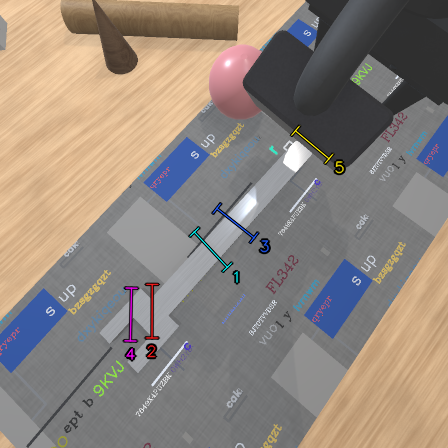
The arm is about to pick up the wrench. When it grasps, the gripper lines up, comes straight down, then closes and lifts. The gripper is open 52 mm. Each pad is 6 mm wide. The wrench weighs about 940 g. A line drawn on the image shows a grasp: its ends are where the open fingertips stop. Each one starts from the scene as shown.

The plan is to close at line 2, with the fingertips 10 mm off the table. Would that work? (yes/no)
no

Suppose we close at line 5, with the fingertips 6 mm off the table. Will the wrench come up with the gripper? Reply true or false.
false

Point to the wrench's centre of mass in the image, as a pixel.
(211, 250)

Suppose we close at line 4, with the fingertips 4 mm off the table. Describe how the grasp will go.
It swings in the fingers, since they grip too far from its center of mass.

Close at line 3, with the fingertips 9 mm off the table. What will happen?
It swings in the fingers, since they grip too far from its center of mass.
